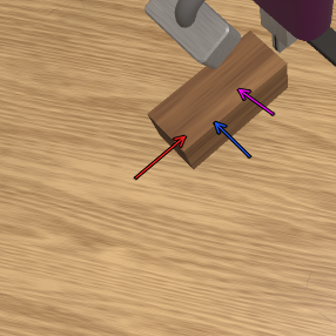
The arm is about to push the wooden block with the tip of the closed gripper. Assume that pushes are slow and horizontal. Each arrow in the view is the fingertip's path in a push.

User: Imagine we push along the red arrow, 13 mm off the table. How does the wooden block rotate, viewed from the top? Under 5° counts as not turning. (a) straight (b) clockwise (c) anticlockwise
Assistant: a
